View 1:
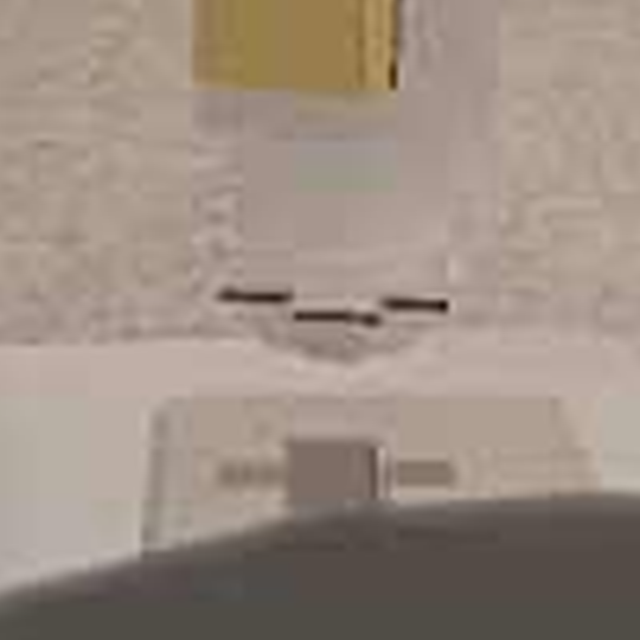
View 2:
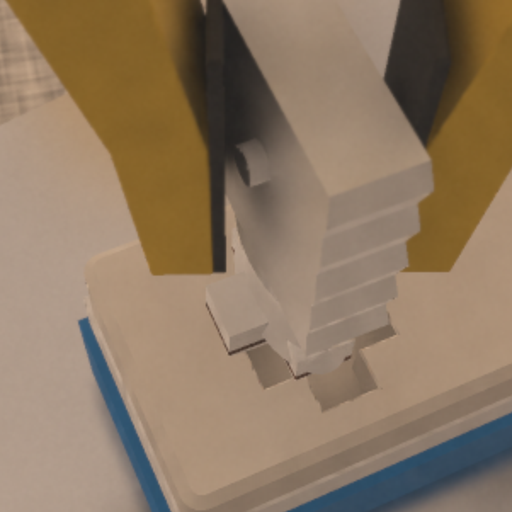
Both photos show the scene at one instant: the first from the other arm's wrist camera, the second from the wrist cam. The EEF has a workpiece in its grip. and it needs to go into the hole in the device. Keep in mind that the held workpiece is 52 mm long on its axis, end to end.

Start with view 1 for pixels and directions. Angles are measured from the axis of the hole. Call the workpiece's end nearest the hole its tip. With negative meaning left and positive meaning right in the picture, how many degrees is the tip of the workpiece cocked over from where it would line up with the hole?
-3°
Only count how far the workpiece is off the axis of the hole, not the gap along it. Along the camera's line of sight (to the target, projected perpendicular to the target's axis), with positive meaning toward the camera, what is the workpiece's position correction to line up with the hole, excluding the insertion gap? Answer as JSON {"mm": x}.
{"mm": 6}
